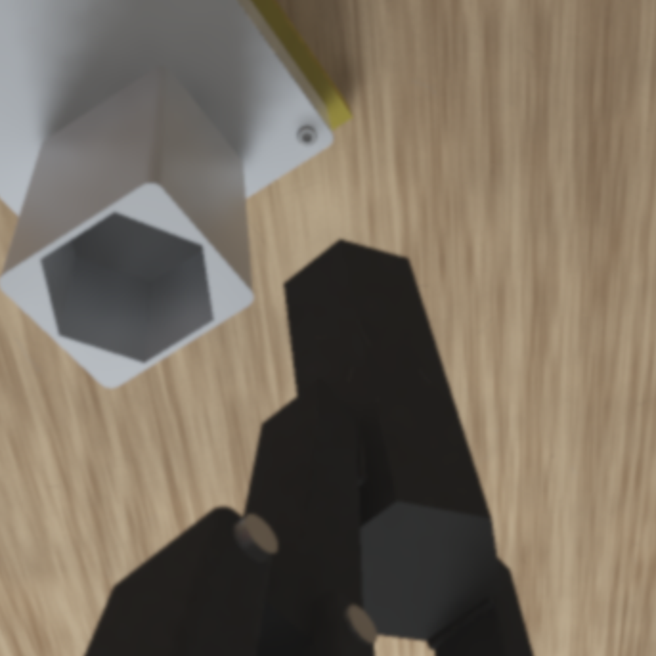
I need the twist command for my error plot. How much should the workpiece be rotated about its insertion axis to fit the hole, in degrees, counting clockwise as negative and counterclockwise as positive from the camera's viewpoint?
-6.9°
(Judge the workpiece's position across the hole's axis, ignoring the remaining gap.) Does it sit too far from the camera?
Yes.
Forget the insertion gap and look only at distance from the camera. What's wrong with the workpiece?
Too far from the camera.
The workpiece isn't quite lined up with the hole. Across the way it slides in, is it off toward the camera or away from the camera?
away
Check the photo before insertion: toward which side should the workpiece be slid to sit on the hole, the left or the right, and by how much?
The left, 42.6 mm
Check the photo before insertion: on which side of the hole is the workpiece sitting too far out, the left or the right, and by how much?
The right, 42.6 mm
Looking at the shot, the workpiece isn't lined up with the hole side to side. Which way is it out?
Right
